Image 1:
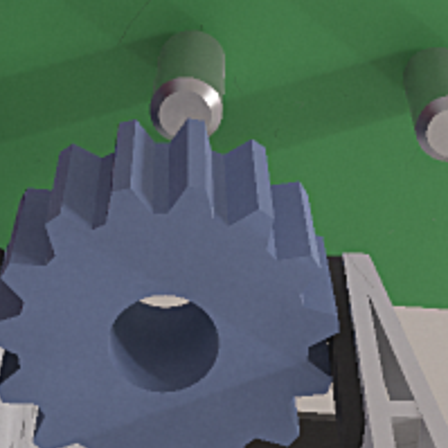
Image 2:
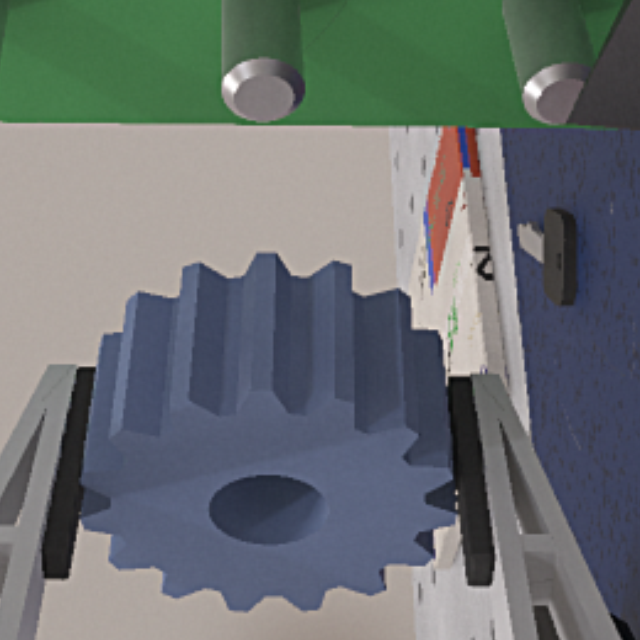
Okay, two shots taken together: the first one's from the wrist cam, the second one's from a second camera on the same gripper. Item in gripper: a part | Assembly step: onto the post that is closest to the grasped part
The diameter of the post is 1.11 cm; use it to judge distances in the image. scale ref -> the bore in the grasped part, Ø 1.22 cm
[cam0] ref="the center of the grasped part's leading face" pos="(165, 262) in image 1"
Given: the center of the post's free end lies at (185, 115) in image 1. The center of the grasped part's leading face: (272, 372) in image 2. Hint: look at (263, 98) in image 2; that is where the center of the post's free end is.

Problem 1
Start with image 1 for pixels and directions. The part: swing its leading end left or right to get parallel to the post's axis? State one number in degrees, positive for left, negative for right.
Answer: -3

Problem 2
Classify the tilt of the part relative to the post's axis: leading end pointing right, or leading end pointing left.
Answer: left

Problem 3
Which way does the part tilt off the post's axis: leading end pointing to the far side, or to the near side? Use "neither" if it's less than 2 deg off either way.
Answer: neither
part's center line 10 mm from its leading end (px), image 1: (164, 307)
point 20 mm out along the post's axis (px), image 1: (177, 174)
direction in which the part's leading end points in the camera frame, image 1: [-0.03, -0.31, 0.95]
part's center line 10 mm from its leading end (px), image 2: (270, 448)
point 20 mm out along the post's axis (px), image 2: (267, 204)
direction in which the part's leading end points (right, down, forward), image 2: [-0.01, -0.64, 0.77]
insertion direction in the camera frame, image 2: [-0.07, -0.64, 0.77]
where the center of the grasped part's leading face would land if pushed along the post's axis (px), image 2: (263, 102)
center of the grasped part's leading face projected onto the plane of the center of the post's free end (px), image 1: (185, 110)
